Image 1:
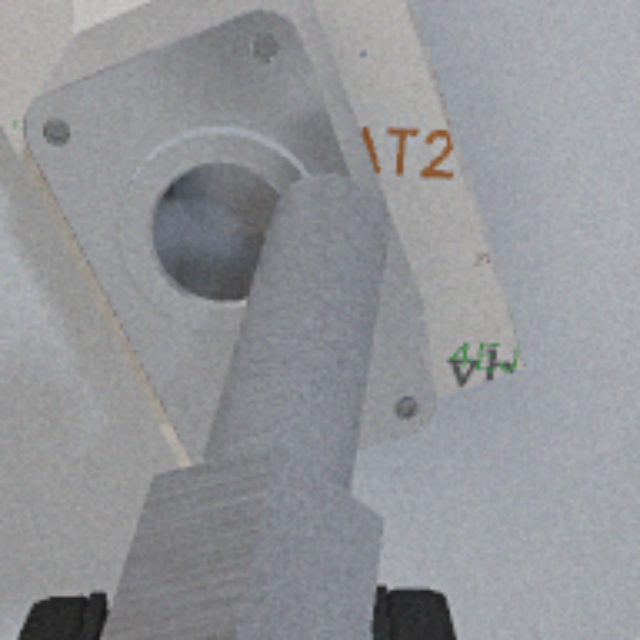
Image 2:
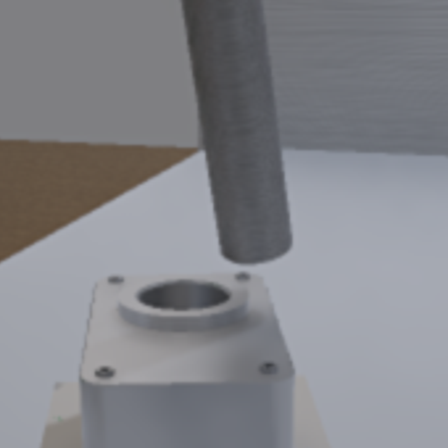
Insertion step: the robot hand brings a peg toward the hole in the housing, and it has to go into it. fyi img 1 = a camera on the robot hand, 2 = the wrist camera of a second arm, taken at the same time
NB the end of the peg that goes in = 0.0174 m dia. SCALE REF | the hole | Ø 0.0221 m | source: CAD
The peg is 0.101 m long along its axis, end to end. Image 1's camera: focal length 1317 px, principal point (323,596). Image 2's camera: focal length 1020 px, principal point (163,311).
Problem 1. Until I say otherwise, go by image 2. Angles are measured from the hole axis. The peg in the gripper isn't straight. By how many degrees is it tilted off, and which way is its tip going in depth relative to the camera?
5°, tip away from the camera

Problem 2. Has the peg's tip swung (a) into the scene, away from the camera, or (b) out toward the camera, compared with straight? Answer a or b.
a

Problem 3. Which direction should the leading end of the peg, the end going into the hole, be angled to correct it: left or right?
left

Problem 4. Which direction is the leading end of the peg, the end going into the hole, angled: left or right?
right
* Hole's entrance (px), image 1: (222,237)
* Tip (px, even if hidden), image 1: (331,225)
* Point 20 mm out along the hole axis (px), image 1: (213,290)
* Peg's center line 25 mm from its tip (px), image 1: (311,317)
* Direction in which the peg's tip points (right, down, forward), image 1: [0.11, -0.69, 0.71]
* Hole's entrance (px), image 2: (183,294)
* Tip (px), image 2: (257,252)
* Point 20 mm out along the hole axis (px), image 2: (181,214)
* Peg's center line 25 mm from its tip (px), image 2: (243,151)
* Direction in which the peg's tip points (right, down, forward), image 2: [0.17, 0.90, 0.40]
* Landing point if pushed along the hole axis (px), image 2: (257,293)
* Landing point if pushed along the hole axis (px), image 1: (330,200)

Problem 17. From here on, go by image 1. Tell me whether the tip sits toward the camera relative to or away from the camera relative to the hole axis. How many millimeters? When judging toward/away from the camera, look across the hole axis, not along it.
7.8 mm toward

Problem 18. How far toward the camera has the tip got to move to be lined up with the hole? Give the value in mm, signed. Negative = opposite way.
-7.8
